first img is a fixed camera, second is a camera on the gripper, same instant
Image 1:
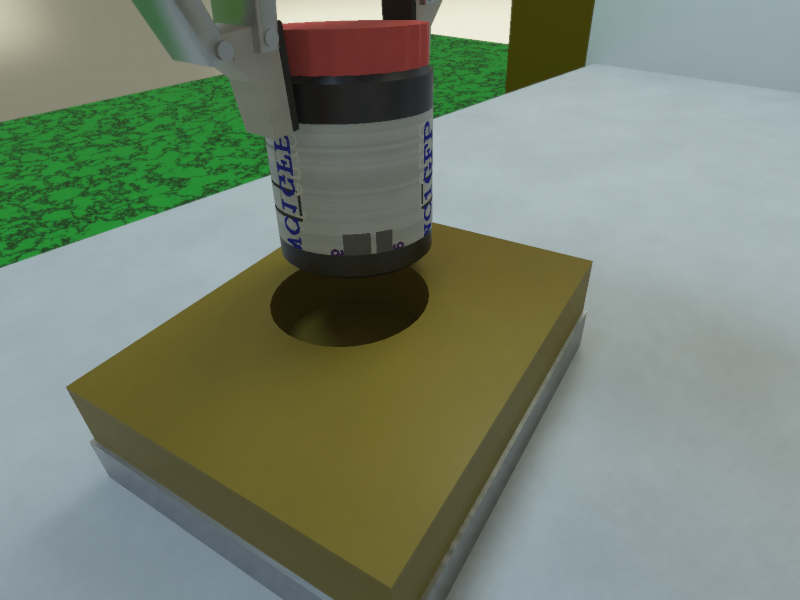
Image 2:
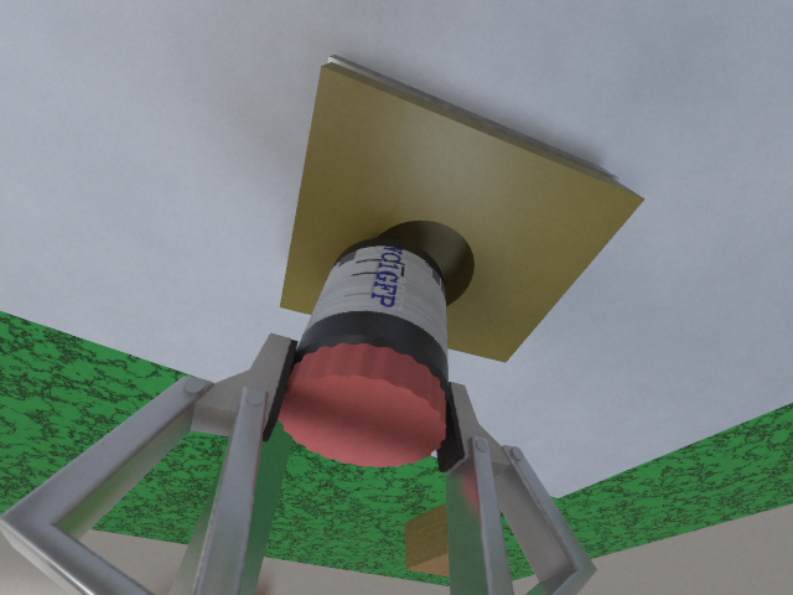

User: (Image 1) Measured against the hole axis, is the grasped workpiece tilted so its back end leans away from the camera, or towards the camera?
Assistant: Away
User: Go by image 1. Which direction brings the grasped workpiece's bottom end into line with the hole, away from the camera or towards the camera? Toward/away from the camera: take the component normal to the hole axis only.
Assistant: Towards
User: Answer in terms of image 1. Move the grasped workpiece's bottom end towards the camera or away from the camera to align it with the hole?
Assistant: Towards
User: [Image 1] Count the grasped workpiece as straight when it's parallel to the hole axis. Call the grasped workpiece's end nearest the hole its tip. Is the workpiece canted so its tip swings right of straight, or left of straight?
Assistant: Left
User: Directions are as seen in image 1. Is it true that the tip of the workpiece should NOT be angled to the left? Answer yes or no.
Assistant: yes
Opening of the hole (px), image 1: (349, 295)
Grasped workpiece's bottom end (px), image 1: (357, 246)
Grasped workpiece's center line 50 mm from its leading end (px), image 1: (348, 114)
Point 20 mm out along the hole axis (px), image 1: (344, 250)
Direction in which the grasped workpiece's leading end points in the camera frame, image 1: [0.02, 0.87, 0.50]
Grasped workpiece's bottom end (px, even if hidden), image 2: (387, 286)
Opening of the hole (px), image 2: (418, 272)
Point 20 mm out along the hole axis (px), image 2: (420, 295)
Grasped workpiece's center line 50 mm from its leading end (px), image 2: (373, 362)
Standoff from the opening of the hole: 12 mm
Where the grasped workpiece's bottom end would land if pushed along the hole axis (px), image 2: (387, 273)
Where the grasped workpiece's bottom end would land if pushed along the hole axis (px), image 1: (360, 272)
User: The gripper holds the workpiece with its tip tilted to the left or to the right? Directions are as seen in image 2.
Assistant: The tip is tilted to the right.
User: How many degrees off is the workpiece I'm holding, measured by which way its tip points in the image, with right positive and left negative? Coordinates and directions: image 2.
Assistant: 6°
